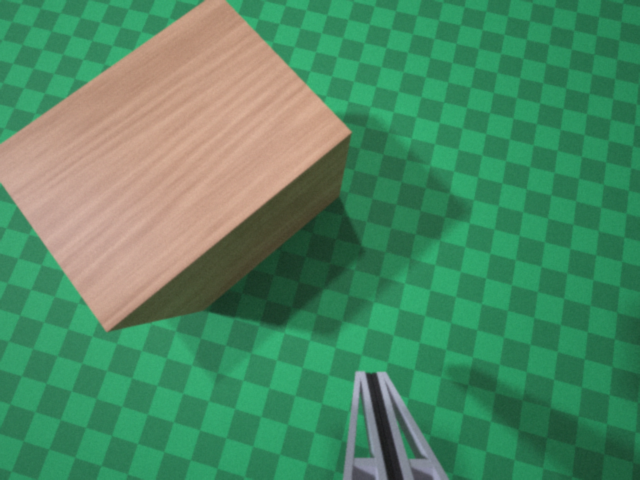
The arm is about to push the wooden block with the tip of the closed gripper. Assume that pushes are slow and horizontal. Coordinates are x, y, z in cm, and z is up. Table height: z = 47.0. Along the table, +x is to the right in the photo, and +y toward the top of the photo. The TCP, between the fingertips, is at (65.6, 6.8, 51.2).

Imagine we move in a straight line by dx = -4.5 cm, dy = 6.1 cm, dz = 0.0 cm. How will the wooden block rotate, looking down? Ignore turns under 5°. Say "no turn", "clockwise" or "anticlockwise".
anticlockwise

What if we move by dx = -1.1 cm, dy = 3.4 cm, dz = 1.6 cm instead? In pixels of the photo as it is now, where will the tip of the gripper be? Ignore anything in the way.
(338, 265)

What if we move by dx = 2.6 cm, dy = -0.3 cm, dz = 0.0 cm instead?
(454, 388)

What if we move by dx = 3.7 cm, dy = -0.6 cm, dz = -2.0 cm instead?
(461, 377)

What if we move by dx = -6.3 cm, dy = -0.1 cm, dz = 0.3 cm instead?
(164, 385)

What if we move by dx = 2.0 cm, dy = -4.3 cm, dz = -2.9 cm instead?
(410, 469)
